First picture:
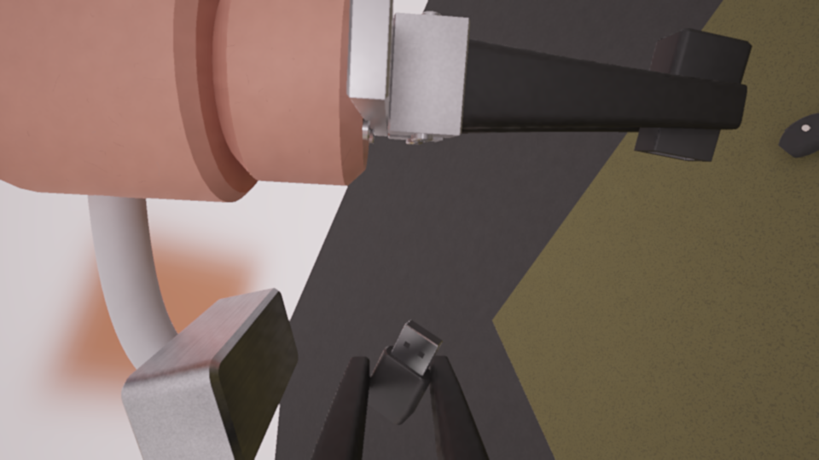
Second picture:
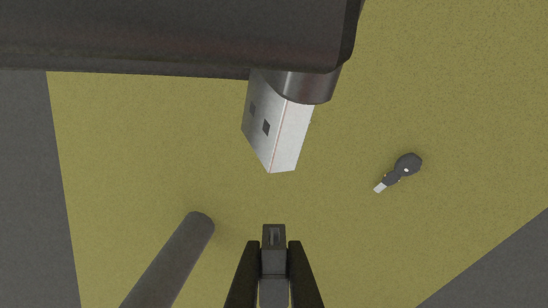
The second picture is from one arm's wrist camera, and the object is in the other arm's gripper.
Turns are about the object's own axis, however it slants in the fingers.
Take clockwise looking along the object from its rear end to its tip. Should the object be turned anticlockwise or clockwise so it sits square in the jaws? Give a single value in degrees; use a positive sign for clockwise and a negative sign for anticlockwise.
28
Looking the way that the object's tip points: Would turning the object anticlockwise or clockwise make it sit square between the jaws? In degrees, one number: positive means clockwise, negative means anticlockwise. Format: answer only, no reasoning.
28
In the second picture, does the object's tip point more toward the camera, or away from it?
Away
